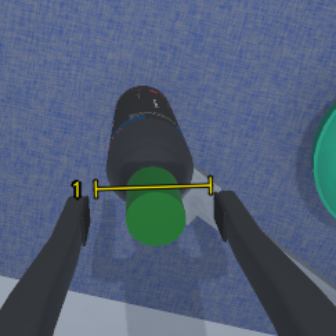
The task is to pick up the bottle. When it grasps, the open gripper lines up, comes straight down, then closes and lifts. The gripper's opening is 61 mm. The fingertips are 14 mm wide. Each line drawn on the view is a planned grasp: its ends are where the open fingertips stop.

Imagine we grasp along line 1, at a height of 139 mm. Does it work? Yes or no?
Yes
